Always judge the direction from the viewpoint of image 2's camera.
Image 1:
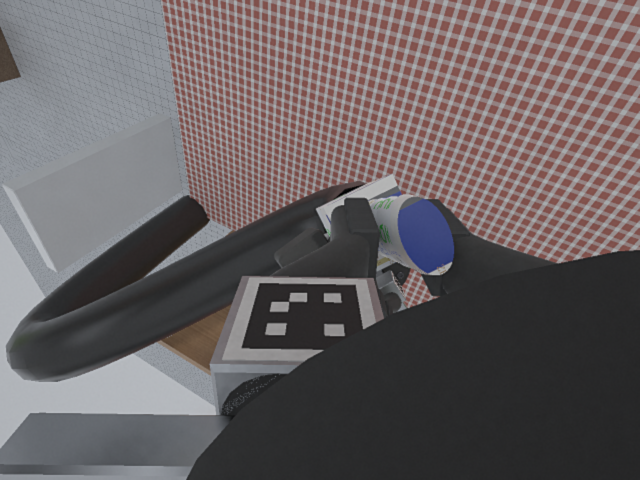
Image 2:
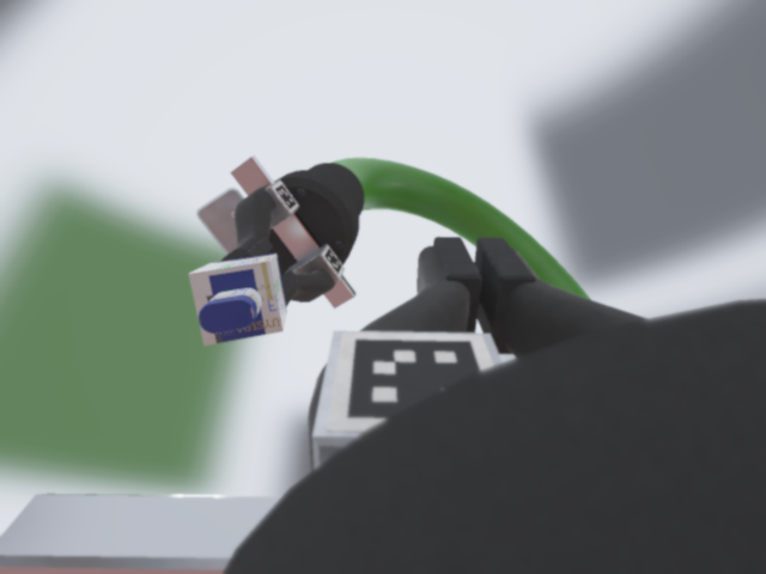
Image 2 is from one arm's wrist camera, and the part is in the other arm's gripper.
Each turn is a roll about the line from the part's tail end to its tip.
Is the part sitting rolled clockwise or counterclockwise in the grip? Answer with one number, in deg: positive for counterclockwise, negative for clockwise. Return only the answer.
-27
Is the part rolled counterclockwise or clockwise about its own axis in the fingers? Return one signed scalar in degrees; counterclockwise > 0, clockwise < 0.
-27
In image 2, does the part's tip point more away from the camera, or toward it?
Toward
